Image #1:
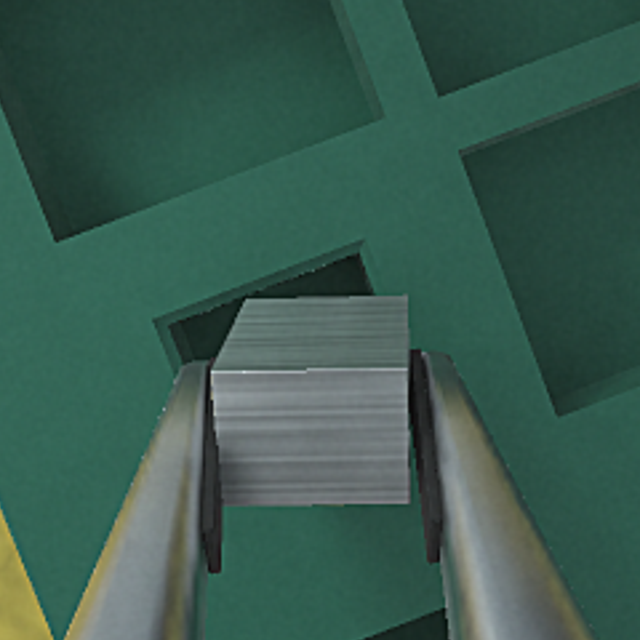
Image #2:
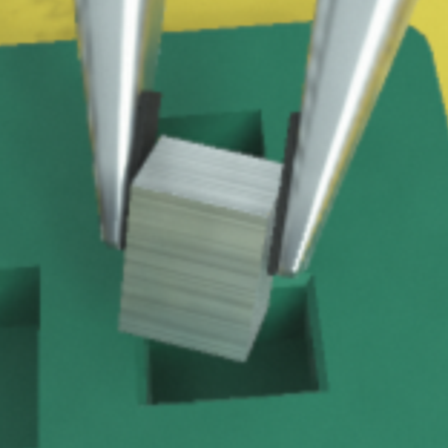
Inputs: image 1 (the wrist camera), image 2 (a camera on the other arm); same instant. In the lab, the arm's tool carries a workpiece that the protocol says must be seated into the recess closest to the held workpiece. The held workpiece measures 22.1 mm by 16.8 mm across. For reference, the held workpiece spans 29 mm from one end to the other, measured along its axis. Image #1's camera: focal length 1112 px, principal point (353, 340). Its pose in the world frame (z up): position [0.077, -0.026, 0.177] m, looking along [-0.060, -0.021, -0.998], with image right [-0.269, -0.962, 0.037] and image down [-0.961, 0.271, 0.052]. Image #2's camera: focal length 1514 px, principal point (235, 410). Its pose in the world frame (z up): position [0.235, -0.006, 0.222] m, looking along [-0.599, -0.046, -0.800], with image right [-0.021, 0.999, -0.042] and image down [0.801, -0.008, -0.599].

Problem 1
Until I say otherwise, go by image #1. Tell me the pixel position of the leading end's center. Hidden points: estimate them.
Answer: (329, 355)

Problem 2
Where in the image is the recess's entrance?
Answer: (293, 367)

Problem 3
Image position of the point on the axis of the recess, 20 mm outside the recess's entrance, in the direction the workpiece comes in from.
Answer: (290, 379)

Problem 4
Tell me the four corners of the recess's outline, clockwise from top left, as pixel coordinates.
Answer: (166, 325), (359, 251), (419, 409), (227, 482)

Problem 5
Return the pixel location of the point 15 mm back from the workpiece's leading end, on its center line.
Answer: (321, 395)

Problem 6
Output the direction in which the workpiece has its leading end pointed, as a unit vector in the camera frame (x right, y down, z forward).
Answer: [0.05, -0.32, 0.95]

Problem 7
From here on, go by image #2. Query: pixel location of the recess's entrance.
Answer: (228, 337)

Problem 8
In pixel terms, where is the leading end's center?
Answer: (194, 319)

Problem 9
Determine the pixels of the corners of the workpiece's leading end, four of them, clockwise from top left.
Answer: (146, 278), (267, 308), (244, 362), (118, 331)

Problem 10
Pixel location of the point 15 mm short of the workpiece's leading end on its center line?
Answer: (203, 246)

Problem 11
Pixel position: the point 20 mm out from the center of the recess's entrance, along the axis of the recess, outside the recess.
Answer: (222, 260)

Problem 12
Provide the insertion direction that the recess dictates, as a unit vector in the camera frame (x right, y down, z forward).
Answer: [0.04, 0.60, 0.80]

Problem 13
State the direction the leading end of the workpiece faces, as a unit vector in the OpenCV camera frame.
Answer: [-0.12, 0.77, 0.63]

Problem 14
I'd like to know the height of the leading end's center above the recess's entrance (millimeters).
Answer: 5.9 mm

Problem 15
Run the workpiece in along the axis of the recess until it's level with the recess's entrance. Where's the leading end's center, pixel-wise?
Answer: (196, 341)

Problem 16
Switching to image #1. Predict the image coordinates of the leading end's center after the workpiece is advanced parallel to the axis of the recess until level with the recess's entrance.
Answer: (328, 352)

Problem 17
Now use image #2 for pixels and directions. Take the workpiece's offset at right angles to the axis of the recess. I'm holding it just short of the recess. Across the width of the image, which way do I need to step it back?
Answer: To the right.

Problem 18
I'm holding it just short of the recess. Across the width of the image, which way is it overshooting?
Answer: To the left.

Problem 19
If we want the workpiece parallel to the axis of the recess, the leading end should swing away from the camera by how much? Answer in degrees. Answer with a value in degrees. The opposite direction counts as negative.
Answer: +13

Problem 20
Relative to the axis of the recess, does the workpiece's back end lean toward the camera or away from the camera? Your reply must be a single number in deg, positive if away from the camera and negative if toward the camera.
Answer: +13

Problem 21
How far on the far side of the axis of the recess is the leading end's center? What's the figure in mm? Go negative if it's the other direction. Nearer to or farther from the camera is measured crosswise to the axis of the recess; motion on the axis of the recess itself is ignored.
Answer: -0.2

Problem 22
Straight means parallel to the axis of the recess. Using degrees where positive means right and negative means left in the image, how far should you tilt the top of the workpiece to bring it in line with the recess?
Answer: -10°

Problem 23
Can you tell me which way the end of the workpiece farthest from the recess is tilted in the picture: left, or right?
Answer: Right

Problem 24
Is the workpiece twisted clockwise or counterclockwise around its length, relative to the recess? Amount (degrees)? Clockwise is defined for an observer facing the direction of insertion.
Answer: clockwise, 19°

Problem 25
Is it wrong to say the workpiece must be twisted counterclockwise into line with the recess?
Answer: No

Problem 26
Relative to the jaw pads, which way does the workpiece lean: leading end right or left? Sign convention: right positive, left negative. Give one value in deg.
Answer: -5

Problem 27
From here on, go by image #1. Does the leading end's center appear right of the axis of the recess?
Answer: yes
